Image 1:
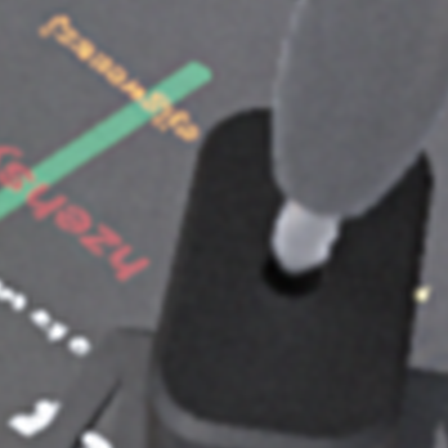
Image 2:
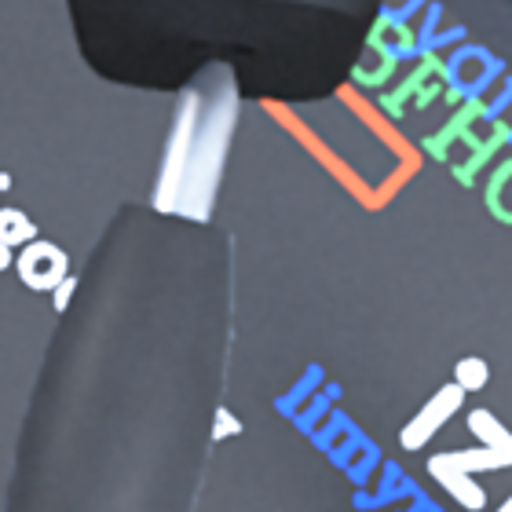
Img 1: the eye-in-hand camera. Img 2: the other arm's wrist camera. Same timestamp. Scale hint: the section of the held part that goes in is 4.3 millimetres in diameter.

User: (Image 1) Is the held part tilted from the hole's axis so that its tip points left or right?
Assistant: left
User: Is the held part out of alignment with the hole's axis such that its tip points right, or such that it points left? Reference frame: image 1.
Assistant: left
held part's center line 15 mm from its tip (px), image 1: (339, 145)
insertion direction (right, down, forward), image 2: [0.10, -0.99, 0.04]
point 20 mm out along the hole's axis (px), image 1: (309, 103)
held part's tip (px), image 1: (293, 262)
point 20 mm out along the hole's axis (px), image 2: (191, 341)
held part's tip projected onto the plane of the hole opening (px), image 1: (292, 270)
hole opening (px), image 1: (293, 272)
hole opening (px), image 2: (220, 49)
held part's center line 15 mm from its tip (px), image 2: (161, 275)
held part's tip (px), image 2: (219, 63)
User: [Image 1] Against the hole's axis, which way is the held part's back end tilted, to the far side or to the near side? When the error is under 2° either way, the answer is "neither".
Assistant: neither
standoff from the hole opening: 1.0 mm
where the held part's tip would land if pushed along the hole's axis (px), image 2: (221, 49)
